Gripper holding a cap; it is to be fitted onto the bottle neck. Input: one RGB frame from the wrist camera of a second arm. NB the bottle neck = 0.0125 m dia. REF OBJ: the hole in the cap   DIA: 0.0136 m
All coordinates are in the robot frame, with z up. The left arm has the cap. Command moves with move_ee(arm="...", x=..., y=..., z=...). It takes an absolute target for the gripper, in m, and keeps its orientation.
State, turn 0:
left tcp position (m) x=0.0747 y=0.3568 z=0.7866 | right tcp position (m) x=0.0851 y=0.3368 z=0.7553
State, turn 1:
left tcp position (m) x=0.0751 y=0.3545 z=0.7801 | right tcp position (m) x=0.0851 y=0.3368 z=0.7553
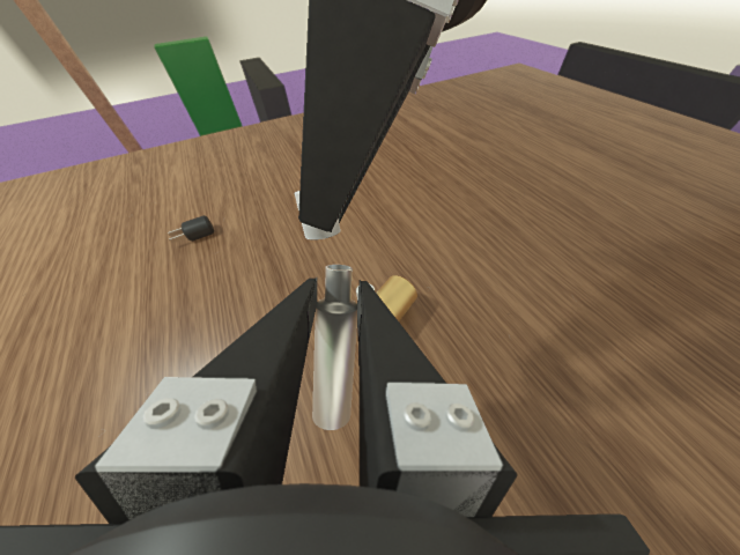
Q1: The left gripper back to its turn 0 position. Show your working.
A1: Now at x=0.0751 y=0.3545 z=0.7801
Move by x=-0.0004 y=0.0023 z=0.0065
x: 0.0751 - 0.0004 = 0.0747
y: 0.3545 + 0.0023 = 0.3568
z: 0.7801 + 0.0065 = 0.7866
So: move_ee(arm="left", x=0.0747, y=0.3568, z=0.7866)
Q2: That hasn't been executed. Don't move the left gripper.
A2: move_ee(arm="left", x=0.0751, y=0.3545, z=0.7801)
